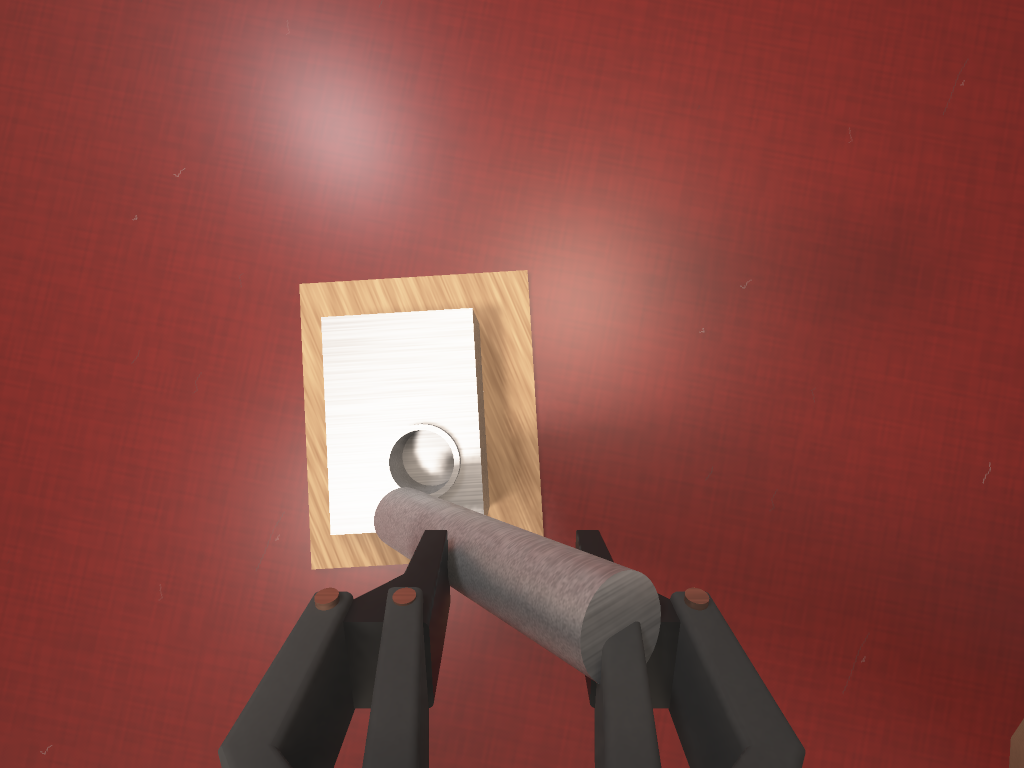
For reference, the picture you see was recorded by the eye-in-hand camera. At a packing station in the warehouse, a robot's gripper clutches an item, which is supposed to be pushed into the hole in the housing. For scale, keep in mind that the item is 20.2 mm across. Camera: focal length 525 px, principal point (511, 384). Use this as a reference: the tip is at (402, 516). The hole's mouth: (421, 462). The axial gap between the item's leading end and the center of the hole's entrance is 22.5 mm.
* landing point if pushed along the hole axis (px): (415, 504)

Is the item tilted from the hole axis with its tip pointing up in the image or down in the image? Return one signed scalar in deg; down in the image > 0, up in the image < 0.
-1

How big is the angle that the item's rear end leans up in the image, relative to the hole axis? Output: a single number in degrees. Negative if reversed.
-1
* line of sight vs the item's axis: 25°
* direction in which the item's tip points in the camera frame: [-0.56, 0.02, 0.83]

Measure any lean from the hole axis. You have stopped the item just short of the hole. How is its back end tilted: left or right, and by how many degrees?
Right, 34°

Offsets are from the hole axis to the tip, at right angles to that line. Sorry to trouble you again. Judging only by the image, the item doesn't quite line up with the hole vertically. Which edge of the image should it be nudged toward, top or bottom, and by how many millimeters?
Top, 16 mm

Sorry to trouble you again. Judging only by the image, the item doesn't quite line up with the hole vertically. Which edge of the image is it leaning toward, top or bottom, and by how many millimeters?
Bottom, 16 mm
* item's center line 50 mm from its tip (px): (476, 553)
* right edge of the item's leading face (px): (429, 513)

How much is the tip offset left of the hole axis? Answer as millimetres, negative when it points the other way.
2
